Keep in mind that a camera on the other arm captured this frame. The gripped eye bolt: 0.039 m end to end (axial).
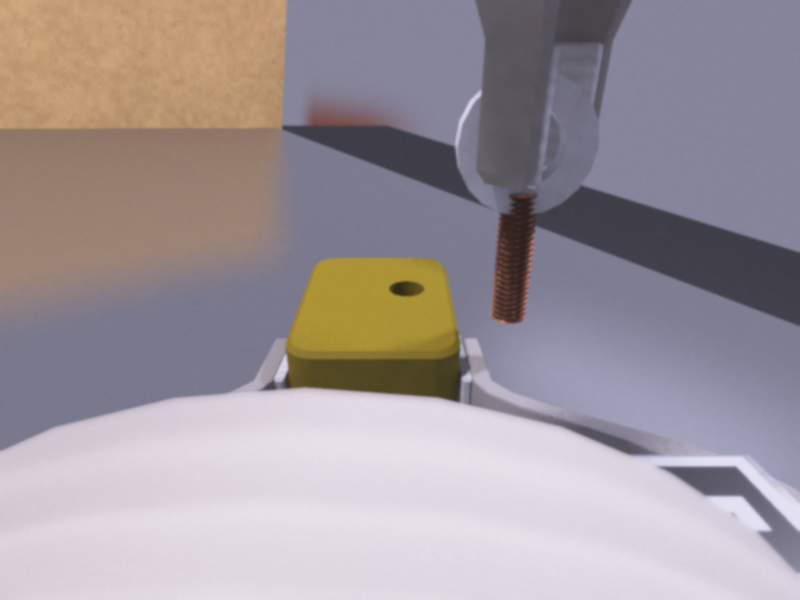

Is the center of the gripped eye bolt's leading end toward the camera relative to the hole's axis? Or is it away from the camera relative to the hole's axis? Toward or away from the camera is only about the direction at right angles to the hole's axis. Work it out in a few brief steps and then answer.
Tip at (507, 316), hole at (406, 288)
Gap along the axis ≈ 0.2 mm
Pushed straight in, it lands at (507, 317)
Its miss has a component of 23.0 px toward the camera
Scale that way ≈ 2.51 px/mm
Offset = 23.0 / 2.51 = 9.2 mm
Answer: Toward
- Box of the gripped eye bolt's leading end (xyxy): [490, 308, 524, 324]
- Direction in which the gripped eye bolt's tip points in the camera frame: [0.01, 0.89, 0.46]
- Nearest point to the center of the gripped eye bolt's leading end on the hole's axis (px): (406, 287)
